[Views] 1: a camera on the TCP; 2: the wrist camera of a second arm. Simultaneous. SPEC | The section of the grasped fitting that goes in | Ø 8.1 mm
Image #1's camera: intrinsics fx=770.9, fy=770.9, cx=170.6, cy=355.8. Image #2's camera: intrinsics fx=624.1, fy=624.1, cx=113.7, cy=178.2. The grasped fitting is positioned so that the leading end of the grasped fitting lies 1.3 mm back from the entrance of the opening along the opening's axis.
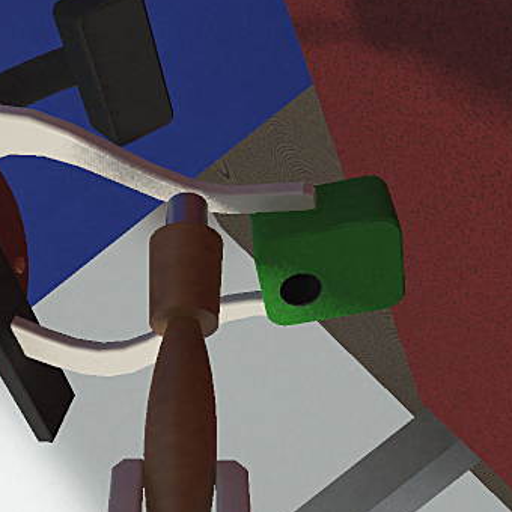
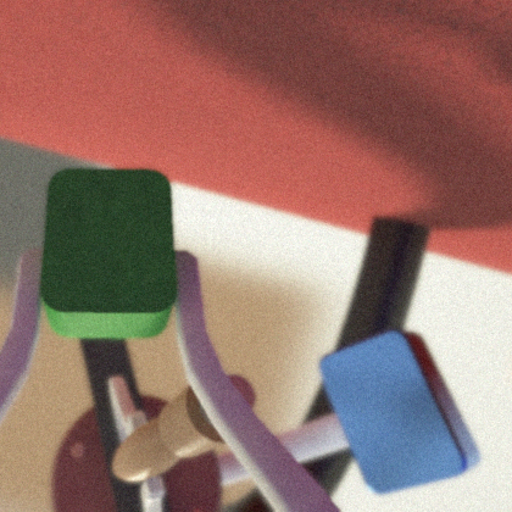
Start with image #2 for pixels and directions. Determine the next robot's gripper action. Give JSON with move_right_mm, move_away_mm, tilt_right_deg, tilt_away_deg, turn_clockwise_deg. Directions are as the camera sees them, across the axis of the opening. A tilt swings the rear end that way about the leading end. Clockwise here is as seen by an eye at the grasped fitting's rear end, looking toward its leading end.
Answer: {"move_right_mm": -31.7, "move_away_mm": 8.8, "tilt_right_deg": 14, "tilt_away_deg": 11, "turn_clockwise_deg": 0}
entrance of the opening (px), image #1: (301, 290)
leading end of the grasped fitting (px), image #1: (187, 205)
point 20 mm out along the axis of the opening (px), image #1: (311, 355)
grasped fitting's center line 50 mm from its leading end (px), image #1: (180, 448)
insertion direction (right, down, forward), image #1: [0.02, -0.70, 0.72]
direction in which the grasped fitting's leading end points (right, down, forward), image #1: [0.03, -0.88, 0.47]
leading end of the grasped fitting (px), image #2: (237, 393)
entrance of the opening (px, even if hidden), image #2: (98, 298)
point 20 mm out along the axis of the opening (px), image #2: (98, 327)
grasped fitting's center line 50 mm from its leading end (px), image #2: (148, 450)
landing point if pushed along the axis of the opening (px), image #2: (239, 392)
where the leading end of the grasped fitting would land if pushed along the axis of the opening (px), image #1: (187, 201)
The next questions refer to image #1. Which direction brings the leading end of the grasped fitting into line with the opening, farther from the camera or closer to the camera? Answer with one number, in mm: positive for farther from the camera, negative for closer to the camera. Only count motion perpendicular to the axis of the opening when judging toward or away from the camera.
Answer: 25.1
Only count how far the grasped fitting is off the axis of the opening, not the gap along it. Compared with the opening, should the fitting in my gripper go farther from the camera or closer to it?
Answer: It should go farther from the camera.
